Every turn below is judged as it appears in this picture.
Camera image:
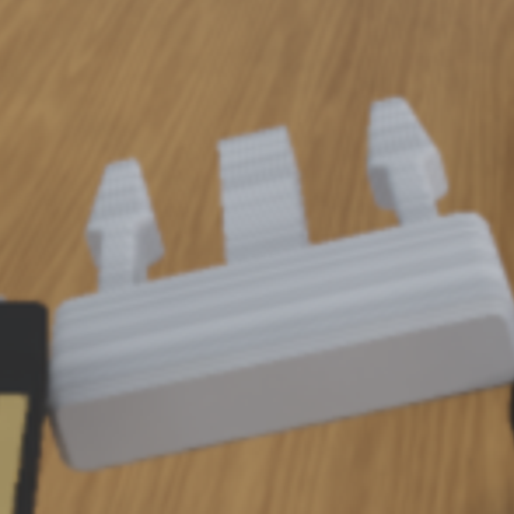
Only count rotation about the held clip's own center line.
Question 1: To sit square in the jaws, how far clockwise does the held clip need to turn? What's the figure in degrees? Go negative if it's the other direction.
17
